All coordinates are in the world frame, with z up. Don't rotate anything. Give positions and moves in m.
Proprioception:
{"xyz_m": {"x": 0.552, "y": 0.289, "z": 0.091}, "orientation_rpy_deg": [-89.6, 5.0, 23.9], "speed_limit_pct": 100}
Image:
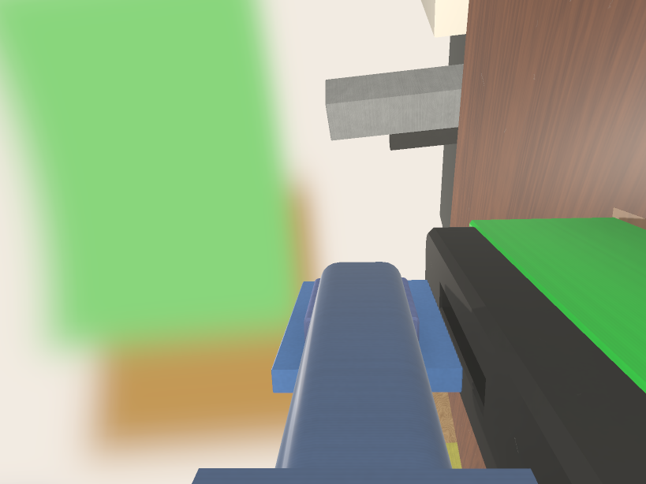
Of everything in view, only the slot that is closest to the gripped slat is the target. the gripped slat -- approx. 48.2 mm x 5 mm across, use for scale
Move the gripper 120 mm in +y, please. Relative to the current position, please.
{"x": 0.000, "y": 0.120, "z": 0.000}

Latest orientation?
[-89.6, 5.0, 23.9]
